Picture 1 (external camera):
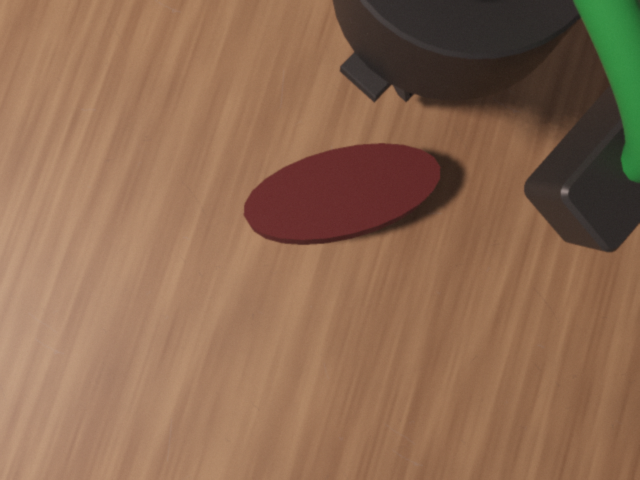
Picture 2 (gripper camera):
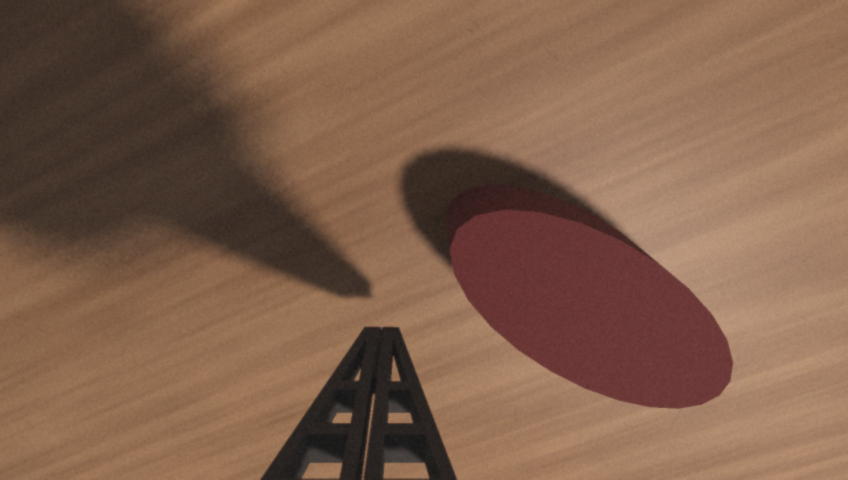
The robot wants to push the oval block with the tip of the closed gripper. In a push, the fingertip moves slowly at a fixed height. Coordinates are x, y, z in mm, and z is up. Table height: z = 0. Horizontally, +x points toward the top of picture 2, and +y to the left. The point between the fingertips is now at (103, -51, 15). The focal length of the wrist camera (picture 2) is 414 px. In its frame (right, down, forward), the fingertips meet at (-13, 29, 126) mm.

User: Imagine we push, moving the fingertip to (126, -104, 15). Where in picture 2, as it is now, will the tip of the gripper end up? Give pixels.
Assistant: (566, 267)

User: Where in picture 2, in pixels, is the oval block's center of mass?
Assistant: (585, 298)

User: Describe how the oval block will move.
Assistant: It slides, and turns clockwise by about 25° (seen from above).
